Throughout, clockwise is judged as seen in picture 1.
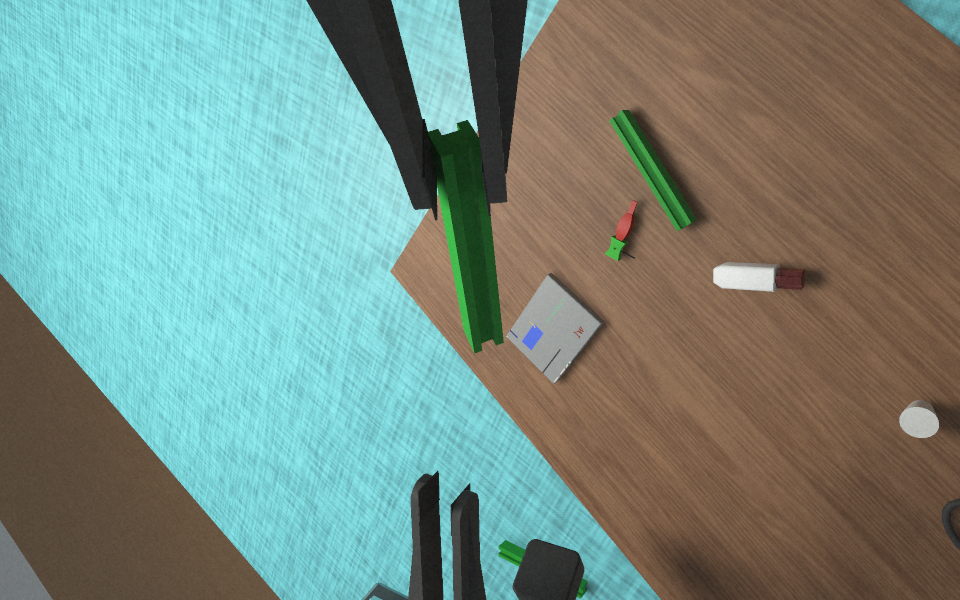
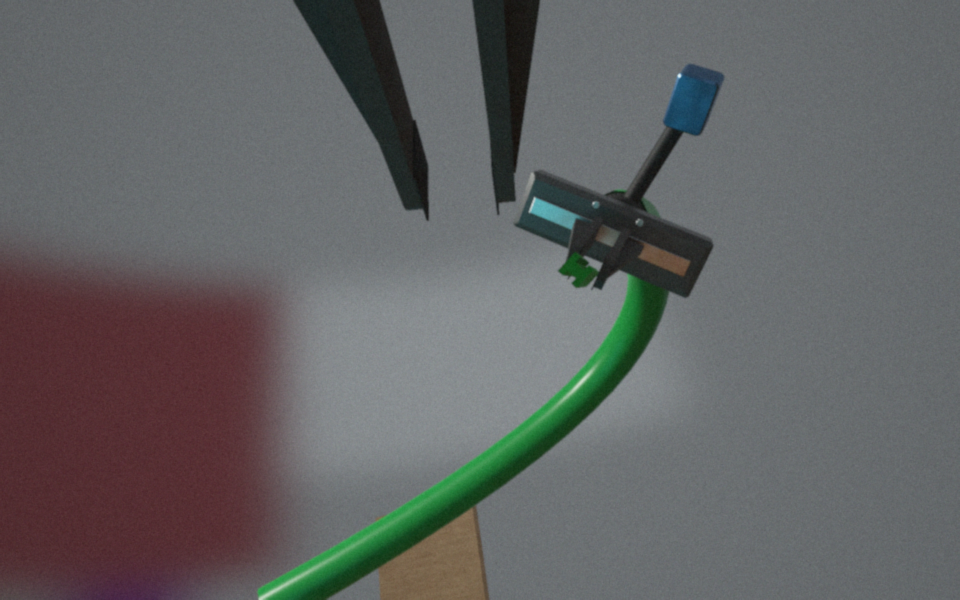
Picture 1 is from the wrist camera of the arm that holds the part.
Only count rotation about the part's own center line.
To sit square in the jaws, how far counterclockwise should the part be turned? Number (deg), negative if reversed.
-20

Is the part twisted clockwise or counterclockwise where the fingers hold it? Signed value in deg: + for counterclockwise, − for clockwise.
+20
